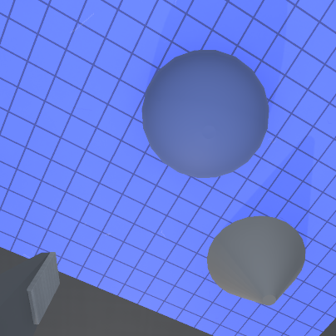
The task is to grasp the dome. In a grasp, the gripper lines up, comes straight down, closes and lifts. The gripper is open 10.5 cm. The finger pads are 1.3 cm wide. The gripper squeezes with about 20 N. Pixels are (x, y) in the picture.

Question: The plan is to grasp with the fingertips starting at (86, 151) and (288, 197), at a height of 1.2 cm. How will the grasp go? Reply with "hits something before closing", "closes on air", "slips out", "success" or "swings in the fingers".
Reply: slips out
